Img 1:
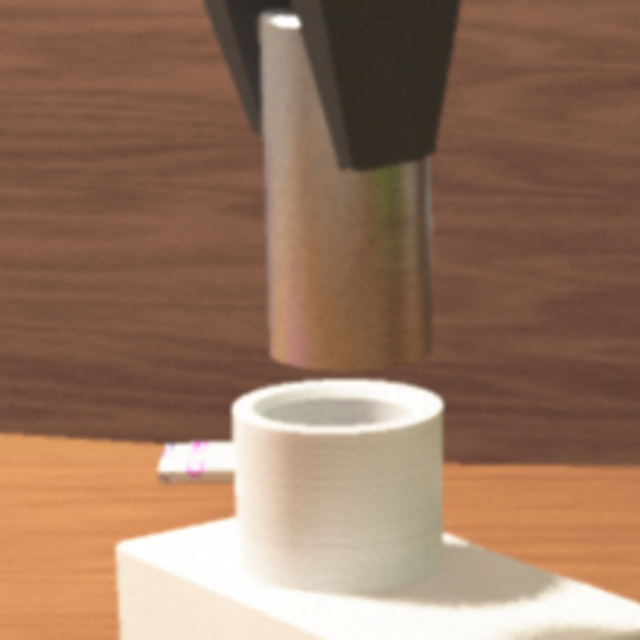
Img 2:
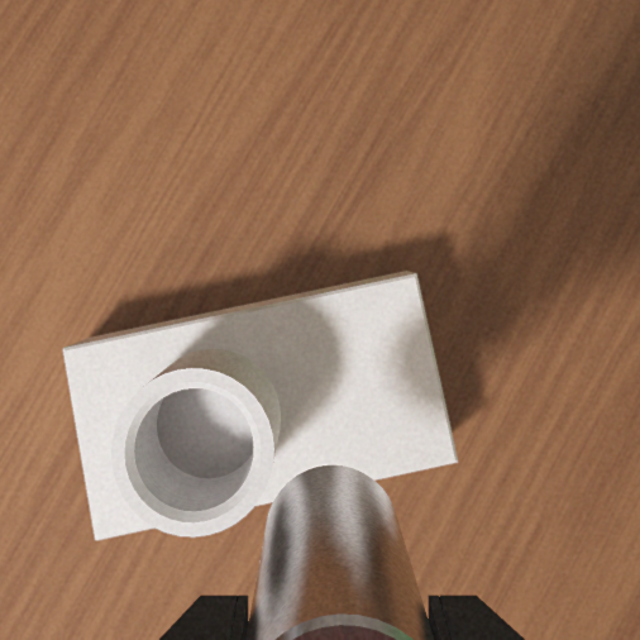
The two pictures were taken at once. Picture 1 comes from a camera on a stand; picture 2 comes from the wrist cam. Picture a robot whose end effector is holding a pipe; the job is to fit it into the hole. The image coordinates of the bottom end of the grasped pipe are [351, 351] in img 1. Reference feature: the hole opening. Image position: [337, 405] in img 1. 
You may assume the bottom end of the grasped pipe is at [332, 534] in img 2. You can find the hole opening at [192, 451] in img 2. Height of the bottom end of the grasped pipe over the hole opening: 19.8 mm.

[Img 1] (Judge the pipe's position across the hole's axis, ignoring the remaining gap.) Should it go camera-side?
No.
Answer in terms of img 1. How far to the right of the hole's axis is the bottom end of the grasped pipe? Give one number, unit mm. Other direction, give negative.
3.0
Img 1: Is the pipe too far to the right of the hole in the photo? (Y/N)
Y
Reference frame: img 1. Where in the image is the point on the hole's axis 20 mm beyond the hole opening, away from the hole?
[335, 308]
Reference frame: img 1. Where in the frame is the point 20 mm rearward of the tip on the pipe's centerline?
[349, 245]
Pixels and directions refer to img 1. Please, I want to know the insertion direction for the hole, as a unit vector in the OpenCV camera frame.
[0.01, 0.94, 0.34]
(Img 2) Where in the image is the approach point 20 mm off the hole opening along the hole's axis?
[176, 478]
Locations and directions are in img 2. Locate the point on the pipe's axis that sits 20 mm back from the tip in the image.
[335, 578]
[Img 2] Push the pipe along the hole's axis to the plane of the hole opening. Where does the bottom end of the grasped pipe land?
[330, 500]
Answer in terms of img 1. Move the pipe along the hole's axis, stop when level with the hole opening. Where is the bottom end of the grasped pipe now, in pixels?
[353, 453]
